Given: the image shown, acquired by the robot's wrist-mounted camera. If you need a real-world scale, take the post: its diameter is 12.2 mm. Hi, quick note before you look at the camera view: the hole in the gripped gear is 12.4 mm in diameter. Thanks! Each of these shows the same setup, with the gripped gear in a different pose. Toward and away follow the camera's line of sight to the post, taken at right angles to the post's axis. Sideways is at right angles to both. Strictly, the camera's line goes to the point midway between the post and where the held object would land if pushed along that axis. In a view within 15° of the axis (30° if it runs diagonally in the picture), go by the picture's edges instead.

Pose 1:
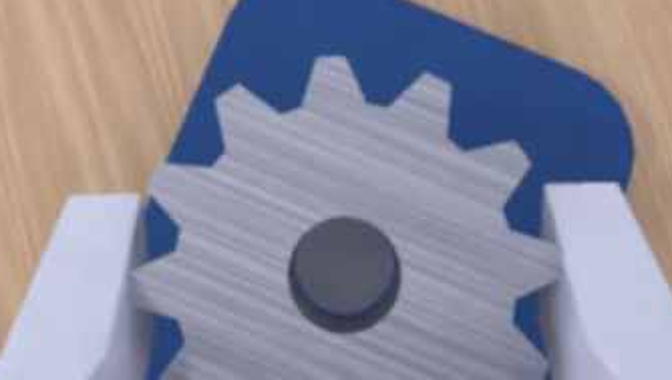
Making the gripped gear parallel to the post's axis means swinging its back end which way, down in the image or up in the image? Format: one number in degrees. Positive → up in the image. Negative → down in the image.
0
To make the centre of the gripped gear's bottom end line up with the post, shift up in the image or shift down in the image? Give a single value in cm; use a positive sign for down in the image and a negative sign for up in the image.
0.00
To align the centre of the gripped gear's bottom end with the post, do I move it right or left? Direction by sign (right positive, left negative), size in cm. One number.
0.00

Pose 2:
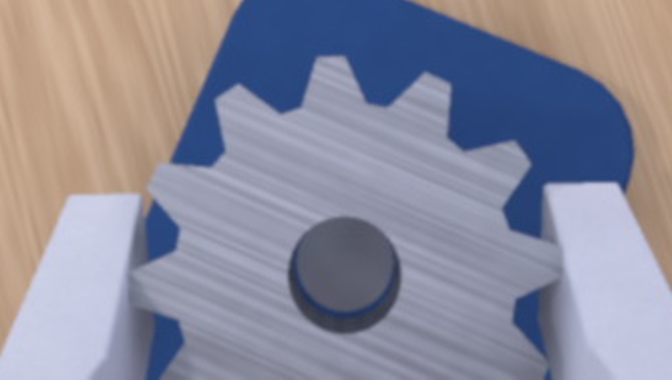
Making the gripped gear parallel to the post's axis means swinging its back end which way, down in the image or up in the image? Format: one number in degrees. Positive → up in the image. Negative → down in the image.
0
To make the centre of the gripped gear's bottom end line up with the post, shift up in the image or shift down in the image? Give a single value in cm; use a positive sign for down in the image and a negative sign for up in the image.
-0.01
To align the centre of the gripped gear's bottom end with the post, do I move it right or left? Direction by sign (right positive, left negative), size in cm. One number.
0.00

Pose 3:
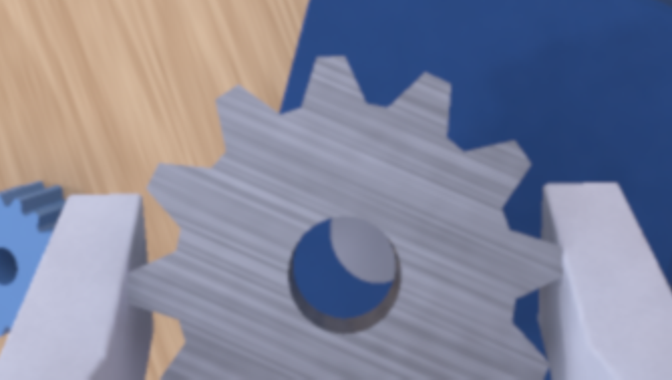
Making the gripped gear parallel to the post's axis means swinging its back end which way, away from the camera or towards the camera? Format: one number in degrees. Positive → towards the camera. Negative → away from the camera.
-28
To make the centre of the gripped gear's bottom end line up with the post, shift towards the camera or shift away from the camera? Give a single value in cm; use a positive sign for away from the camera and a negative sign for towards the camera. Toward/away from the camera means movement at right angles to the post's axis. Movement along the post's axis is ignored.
0.10
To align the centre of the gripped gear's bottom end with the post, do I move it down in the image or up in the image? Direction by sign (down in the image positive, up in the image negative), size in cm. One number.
-0.14

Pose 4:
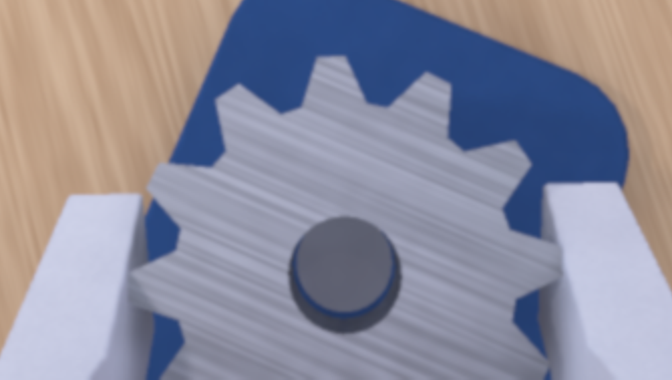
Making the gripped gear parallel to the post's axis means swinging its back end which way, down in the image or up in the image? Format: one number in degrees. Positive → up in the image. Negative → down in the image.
0
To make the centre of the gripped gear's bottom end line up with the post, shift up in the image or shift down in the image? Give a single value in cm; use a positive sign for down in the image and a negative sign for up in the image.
0.01
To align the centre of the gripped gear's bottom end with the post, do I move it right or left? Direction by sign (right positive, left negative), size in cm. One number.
0.00
